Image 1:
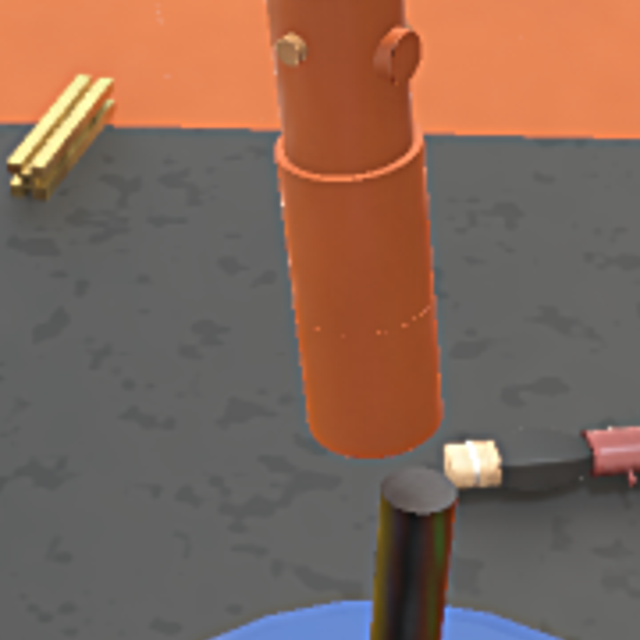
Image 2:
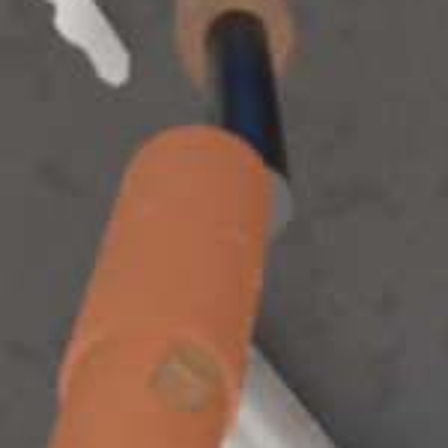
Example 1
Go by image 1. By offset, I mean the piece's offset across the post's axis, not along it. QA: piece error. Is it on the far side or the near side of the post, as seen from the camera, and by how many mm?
Far side, 2.9 mm
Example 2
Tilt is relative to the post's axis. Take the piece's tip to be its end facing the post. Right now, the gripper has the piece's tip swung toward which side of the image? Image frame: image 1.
Right
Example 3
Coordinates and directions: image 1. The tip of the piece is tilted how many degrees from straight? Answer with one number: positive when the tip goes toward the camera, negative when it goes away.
-3.7°
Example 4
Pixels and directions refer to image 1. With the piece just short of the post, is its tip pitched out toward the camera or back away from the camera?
Back away from the camera
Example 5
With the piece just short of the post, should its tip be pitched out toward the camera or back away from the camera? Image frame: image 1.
Out toward the camera
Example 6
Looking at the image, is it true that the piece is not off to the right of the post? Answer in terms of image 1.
Yes
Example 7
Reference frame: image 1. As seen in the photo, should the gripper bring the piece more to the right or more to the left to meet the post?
It should bring it more to the right.
